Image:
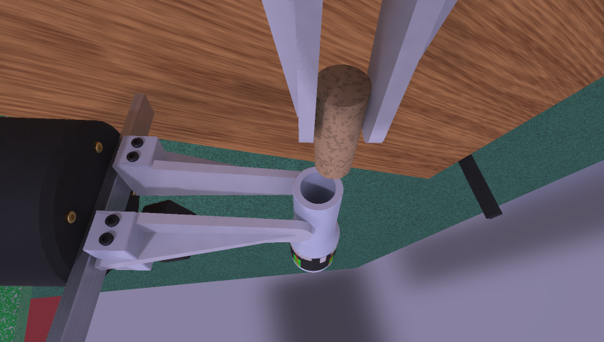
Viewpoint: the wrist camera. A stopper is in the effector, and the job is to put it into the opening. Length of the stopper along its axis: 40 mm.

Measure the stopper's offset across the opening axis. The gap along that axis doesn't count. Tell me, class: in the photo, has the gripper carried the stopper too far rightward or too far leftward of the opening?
It has carried it too far rightward.

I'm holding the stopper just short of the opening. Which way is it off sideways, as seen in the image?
Right.

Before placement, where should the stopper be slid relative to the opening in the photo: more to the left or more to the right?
It should be slid more to the left.

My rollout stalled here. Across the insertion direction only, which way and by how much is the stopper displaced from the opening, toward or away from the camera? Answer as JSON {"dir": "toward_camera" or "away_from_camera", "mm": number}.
{"dir": "toward_camera", "mm": 1.3}

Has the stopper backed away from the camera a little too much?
No

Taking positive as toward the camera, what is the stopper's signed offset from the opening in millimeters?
+1.3 mm
